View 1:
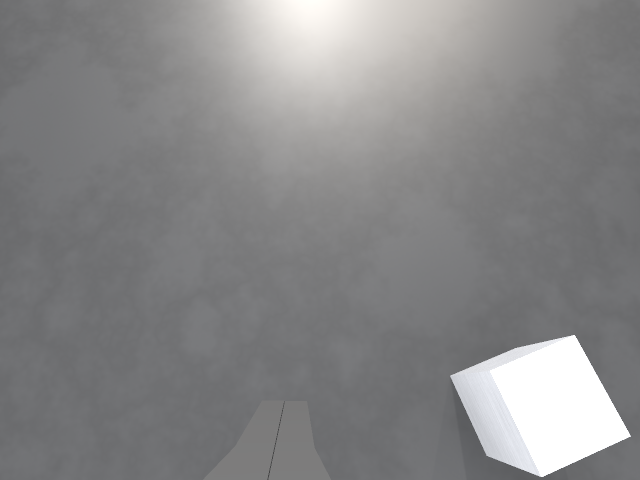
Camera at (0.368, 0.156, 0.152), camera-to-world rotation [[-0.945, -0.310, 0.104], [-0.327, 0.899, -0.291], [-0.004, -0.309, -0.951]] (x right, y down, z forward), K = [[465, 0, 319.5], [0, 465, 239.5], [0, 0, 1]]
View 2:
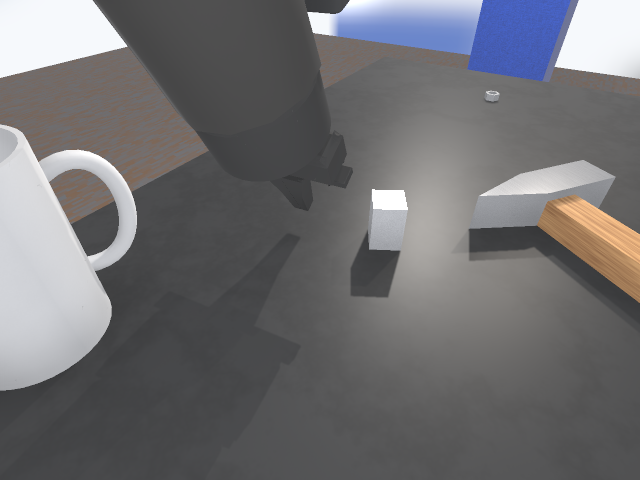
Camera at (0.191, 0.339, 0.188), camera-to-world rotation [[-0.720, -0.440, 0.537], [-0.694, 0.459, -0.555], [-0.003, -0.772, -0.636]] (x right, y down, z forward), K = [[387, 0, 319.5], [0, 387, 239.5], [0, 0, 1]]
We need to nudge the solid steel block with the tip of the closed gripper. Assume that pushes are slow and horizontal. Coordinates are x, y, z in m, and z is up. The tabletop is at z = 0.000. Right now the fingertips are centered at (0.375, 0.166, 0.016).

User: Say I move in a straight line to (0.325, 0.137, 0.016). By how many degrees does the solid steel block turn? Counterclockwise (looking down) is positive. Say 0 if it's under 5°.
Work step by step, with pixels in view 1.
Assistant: The push goes from (284, 416) to (488, 374).
In view 1, it goes mostly right.
The center of mass is at (526, 401).
The push's line passes above the center of mass.
Pushing right, above the center of mass, turns it clockwise.
Answer: -17

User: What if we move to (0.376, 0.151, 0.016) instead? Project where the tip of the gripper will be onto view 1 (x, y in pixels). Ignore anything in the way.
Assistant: (300, 363)

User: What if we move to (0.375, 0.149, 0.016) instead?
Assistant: (305, 356)

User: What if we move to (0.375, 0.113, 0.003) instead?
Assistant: (343, 253)
